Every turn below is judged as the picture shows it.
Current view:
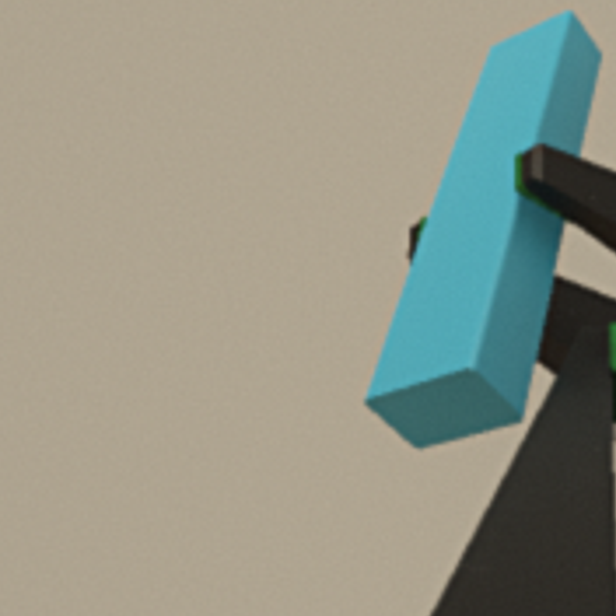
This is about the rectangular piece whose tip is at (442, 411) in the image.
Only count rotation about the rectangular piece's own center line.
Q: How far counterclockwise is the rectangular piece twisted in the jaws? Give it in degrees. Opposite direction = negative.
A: -10
